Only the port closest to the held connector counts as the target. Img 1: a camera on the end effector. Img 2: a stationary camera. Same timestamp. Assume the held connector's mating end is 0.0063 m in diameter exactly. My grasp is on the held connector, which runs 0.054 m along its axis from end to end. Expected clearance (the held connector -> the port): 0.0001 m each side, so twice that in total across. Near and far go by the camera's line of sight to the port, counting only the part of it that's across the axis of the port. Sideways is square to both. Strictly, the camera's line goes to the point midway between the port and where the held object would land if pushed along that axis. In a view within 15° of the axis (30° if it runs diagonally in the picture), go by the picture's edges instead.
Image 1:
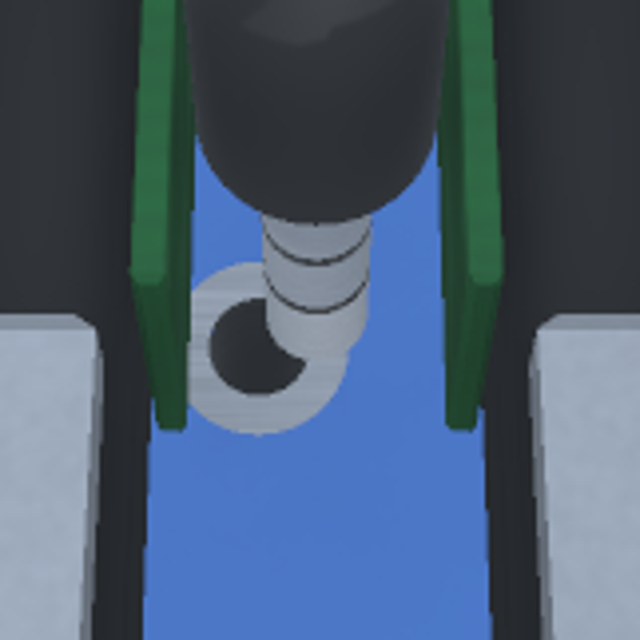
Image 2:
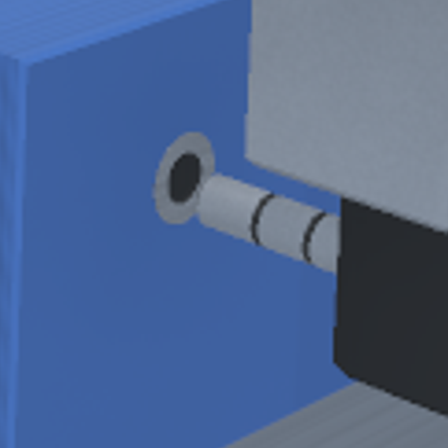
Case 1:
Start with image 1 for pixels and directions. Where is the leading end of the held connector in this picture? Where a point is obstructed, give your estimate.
(316,317)
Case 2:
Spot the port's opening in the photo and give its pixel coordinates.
(259,346)
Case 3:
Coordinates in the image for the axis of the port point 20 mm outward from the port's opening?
(252,227)
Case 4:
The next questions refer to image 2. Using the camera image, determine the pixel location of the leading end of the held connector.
(207,197)
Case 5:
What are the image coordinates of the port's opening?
(184,178)
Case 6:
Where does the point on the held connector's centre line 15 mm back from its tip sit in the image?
(308,234)
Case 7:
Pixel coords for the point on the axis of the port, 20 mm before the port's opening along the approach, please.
(316,226)
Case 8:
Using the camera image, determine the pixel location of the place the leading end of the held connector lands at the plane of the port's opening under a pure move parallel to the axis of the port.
(165,182)
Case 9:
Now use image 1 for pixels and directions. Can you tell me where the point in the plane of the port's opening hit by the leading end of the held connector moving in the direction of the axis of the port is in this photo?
(316,353)
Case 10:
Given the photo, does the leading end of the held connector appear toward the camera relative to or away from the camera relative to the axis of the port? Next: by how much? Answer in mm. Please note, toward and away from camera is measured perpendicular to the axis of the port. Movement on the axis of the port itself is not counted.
Toward, 0.6 mm
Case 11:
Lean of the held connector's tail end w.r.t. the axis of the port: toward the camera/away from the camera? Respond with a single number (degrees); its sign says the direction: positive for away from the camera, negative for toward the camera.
0
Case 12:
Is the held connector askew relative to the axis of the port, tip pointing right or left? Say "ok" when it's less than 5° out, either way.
ok
